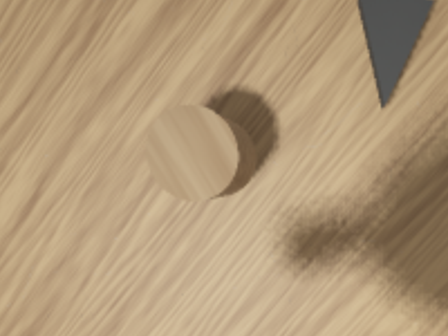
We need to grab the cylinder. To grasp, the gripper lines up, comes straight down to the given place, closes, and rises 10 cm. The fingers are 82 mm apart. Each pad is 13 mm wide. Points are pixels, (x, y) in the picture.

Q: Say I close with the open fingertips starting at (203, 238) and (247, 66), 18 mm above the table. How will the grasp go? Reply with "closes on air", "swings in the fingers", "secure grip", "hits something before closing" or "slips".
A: secure grip
